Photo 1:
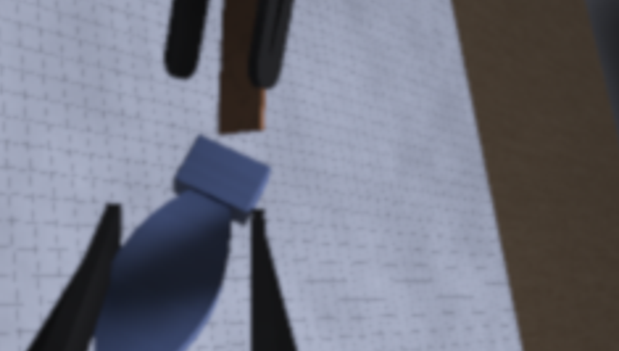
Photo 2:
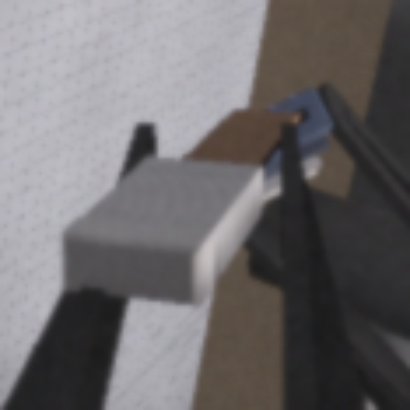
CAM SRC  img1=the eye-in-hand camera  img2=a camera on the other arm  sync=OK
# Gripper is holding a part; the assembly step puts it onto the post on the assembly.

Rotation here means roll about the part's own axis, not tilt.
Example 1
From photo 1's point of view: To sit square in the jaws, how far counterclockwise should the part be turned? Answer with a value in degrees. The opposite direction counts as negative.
3

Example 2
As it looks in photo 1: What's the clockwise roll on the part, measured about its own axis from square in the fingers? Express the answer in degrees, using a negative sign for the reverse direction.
3

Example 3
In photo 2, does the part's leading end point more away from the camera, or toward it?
Toward

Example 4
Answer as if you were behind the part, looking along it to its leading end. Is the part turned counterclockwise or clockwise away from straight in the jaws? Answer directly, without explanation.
Clockwise

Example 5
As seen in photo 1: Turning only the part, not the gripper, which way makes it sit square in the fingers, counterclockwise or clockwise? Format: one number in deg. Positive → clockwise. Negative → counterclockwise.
-3
